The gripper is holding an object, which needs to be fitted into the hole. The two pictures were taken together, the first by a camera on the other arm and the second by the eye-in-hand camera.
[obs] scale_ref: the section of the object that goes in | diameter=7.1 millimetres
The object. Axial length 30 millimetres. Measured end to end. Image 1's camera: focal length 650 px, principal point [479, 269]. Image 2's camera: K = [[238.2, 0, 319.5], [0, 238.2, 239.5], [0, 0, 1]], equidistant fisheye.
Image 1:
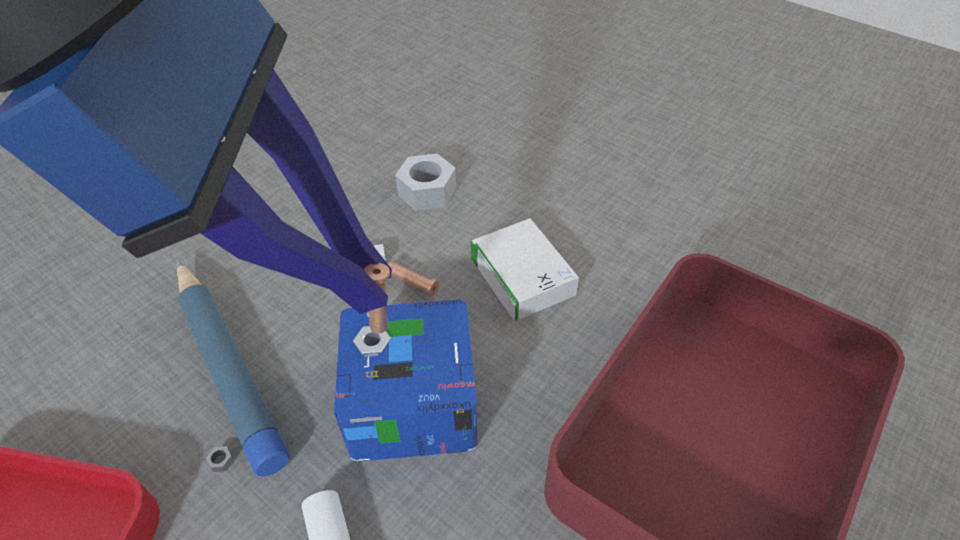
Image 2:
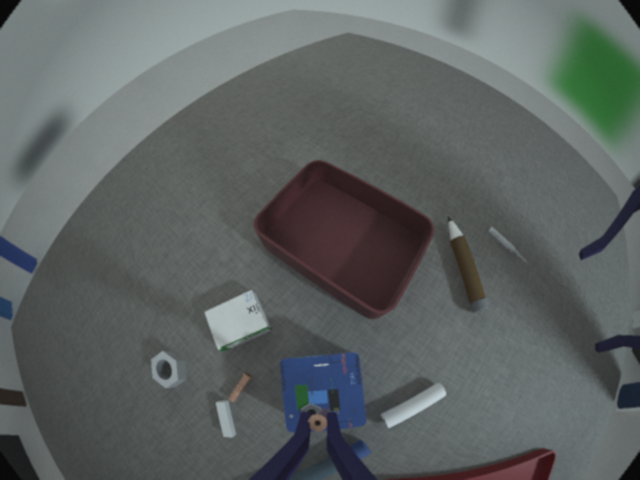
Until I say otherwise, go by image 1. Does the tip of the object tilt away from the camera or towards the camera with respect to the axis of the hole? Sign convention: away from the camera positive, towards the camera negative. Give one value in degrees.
-5
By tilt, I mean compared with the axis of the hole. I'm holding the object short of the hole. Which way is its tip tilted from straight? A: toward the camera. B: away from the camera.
A
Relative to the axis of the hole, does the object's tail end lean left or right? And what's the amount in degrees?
7° right
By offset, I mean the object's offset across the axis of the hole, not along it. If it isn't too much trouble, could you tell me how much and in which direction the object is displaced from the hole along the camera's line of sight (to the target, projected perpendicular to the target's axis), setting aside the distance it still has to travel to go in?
11.6 mm toward the camera
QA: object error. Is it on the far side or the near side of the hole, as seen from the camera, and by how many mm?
Near side, 11.6 mm
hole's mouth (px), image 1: [371, 338]
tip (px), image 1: [378, 327]
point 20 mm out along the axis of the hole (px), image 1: [365, 310]
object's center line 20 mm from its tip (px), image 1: [377, 291]
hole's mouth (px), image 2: [311, 413]
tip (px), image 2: [325, 413]
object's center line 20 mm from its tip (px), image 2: [320, 419]
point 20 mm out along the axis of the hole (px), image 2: [309, 421]
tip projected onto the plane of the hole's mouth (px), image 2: [325, 405]
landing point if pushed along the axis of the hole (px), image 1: [385, 357]
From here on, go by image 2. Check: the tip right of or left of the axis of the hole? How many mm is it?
10.0 mm right
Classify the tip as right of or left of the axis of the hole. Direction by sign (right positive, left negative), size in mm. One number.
10.0
